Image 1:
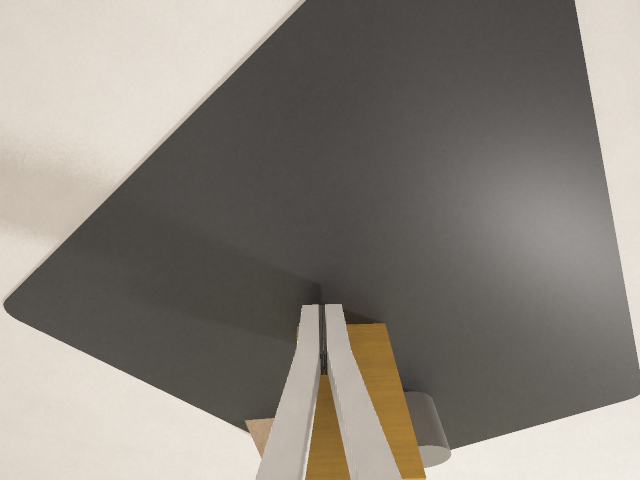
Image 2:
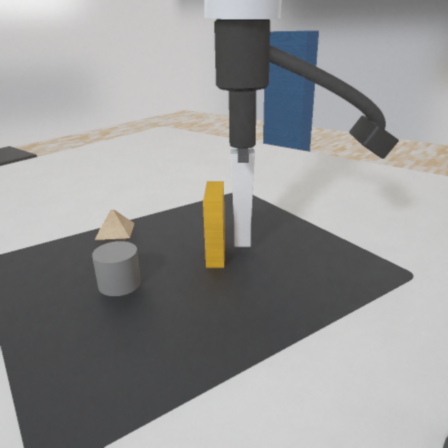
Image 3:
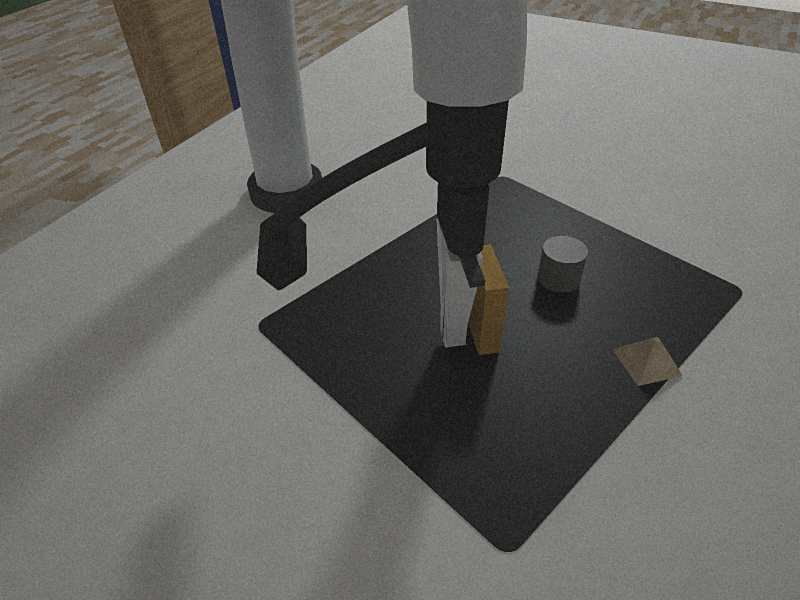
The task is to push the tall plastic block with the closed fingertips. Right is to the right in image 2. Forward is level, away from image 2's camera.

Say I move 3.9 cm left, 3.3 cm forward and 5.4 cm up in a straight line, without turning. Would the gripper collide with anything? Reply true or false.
true
